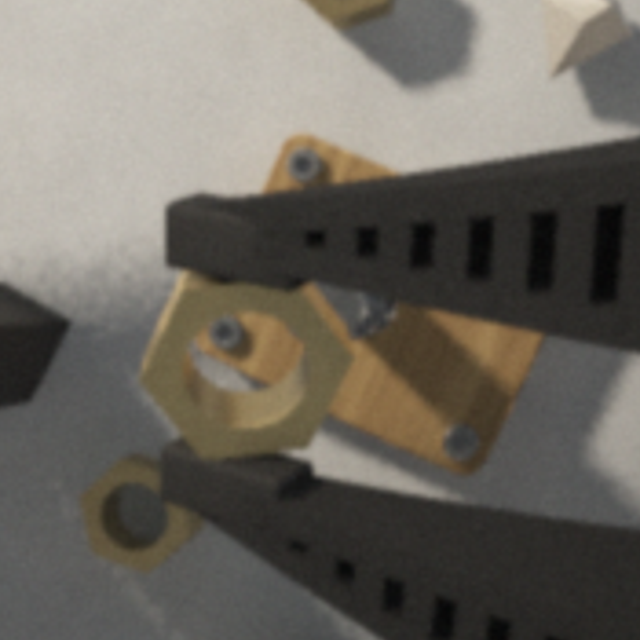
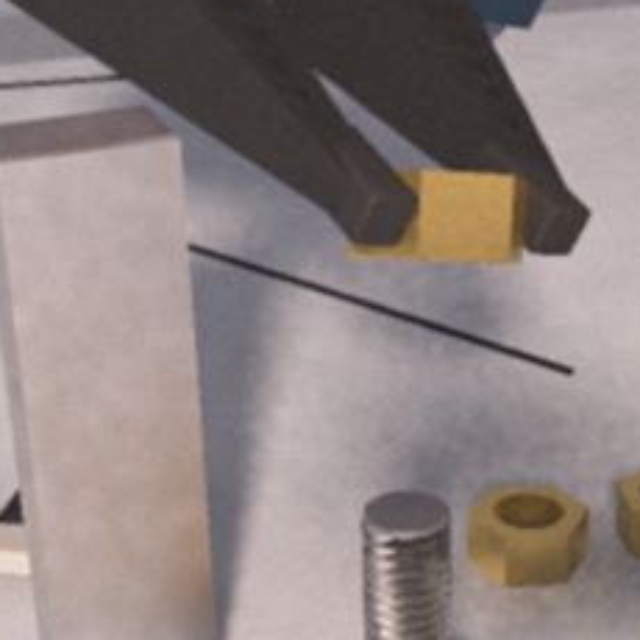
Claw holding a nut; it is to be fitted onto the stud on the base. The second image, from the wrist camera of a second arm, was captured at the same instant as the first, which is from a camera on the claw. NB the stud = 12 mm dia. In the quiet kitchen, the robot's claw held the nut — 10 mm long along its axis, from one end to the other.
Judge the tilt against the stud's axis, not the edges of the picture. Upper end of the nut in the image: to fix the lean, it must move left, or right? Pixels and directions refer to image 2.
left
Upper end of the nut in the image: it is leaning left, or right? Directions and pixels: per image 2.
right
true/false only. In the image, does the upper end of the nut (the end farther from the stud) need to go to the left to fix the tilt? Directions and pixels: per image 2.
true
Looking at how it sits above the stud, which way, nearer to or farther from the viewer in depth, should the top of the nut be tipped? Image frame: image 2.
Toward the viewer
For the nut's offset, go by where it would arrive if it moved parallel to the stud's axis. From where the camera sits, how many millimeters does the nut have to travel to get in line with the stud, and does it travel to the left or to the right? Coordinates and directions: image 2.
4.0 mm, to the left
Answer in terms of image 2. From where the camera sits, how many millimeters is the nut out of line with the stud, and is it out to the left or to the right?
4.0 mm, to the right
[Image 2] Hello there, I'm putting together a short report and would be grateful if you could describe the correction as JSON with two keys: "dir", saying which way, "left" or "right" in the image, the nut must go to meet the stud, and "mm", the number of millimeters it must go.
{"dir": "left", "mm": 4.0}
